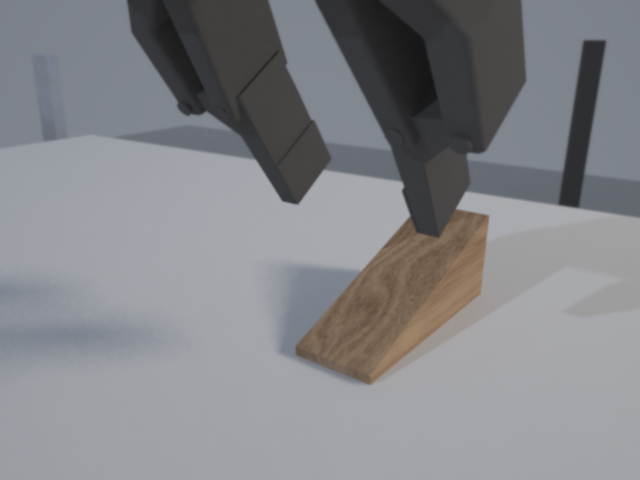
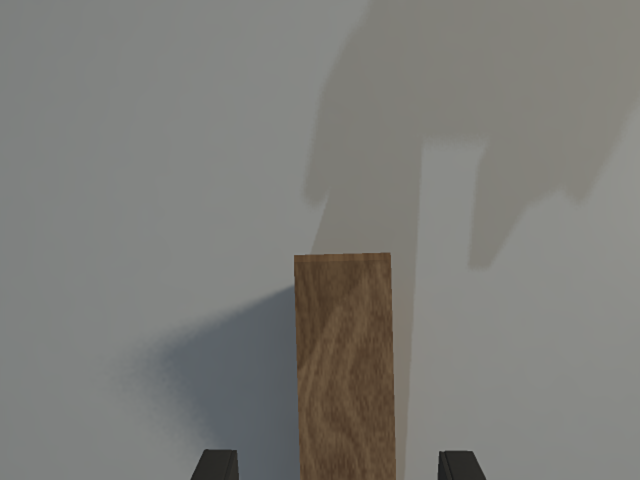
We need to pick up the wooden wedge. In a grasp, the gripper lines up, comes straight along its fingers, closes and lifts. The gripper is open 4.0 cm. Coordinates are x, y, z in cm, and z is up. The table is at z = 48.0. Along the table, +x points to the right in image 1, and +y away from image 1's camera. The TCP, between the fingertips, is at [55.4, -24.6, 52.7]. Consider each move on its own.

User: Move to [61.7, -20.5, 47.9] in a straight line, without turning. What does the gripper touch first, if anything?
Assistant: The wooden wedge

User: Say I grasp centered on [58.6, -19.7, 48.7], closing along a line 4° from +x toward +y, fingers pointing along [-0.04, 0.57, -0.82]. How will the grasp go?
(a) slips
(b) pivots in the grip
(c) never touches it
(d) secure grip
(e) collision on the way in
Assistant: e

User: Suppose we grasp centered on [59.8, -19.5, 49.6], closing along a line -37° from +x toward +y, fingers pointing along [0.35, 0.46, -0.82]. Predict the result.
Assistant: It's held firmly, and lifts cleanly.

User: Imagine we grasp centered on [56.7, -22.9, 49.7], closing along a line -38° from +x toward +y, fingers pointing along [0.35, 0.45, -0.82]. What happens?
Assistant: It's held firmly, and lifts cleanly.

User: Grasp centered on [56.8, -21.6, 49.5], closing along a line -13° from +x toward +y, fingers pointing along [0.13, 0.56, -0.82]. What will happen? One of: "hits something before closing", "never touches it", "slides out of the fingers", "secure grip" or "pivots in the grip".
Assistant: hits something before closing

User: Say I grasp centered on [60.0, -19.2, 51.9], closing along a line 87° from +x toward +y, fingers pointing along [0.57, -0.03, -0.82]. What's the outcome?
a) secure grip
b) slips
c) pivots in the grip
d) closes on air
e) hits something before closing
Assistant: d

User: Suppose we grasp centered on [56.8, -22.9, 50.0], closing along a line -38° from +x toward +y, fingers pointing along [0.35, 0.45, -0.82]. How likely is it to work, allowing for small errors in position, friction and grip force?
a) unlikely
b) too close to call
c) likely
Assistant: b

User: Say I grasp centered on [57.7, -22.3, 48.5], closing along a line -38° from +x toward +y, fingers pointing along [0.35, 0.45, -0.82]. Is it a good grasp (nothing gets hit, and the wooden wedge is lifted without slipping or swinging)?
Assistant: No
